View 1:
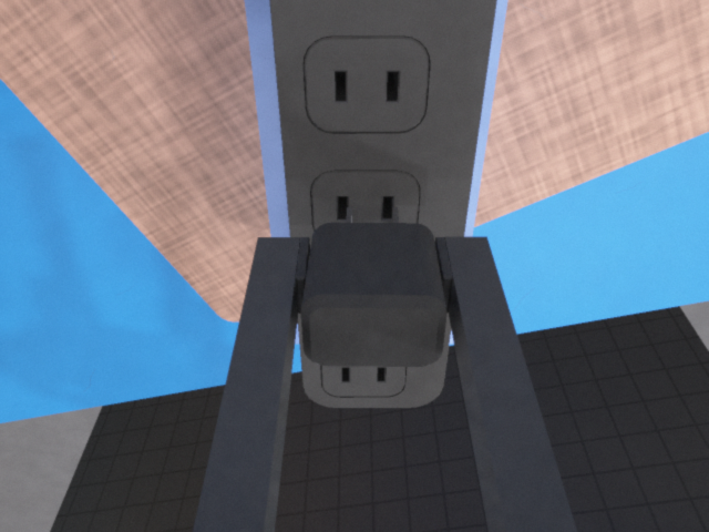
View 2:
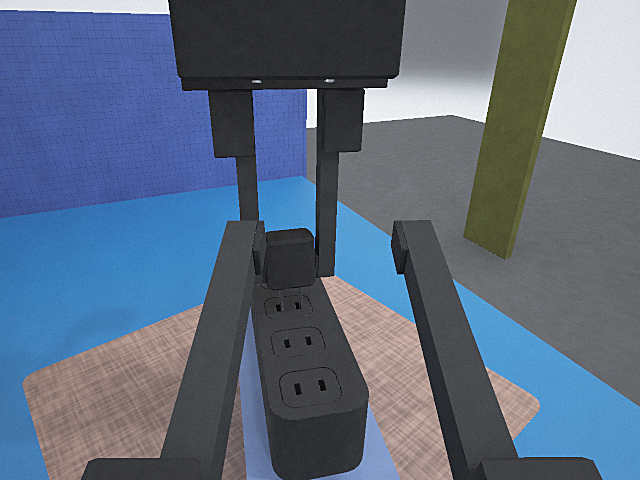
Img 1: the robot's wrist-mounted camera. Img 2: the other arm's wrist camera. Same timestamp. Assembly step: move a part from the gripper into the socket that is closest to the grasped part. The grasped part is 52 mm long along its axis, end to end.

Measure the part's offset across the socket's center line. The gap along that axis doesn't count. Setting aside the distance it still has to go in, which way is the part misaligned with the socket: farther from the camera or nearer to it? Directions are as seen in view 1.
Farther
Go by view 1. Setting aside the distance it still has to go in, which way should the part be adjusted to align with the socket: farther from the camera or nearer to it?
Nearer
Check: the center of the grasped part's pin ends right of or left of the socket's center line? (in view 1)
Right
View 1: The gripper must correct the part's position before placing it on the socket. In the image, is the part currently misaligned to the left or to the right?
To the right
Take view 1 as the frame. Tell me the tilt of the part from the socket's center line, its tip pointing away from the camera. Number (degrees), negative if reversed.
4
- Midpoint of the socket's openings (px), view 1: (365, 208)
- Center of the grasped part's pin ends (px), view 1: (372, 216)
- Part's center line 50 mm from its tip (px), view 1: (373, 332)
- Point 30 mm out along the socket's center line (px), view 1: (367, 276)
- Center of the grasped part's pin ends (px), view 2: (291, 307)
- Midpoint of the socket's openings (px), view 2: (288, 306)
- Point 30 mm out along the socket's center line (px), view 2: (287, 267)
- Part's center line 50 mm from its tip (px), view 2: (288, 237)
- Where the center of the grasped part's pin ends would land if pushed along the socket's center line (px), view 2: (291, 308)
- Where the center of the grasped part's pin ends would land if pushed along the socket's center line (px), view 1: (372, 215)
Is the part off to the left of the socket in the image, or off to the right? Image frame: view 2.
It's off to the right.
